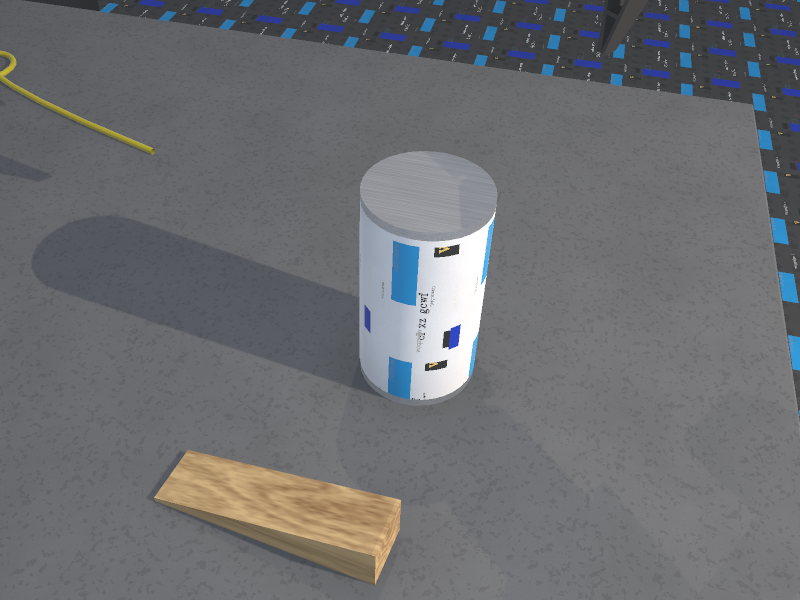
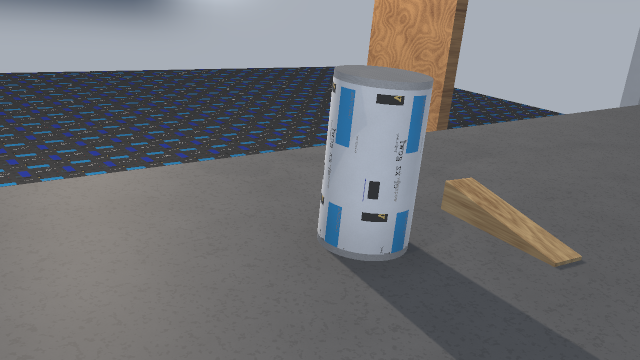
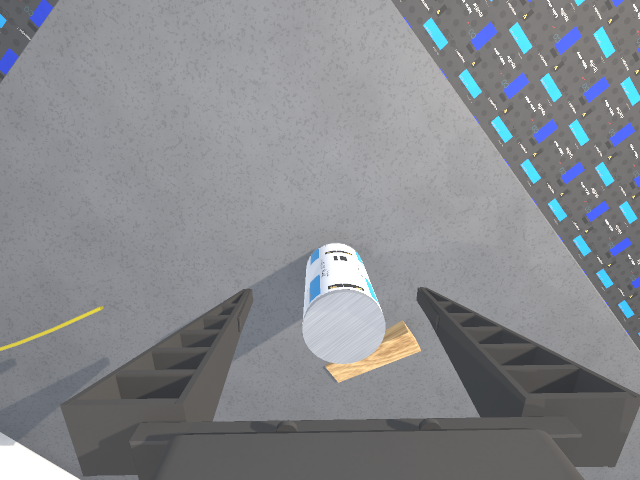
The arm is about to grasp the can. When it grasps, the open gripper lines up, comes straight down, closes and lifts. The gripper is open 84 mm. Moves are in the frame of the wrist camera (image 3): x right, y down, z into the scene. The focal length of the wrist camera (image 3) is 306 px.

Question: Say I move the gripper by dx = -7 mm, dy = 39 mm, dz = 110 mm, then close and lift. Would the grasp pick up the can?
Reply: No

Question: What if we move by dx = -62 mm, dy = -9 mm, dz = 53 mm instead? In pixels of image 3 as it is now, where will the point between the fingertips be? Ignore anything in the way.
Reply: (240, 268)

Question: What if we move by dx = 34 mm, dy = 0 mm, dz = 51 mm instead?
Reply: (381, 281)
